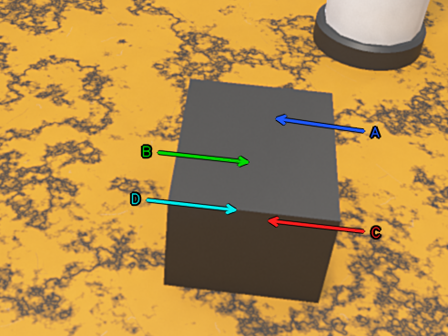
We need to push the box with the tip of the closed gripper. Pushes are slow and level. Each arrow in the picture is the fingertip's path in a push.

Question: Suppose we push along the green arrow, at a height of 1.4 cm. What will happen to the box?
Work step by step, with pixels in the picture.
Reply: The push goes from (159, 152) to (246, 162).
In the picture, it goes mostly right.
The center of mass is at (251, 185). Projected to the push's height, it's at (247, 208).
The push's line passes above the center of mass.
Pushing right, above the center of mass, turns it clockwise.
Answer: It slides, and turns clockwise by about 35° (seen from above).
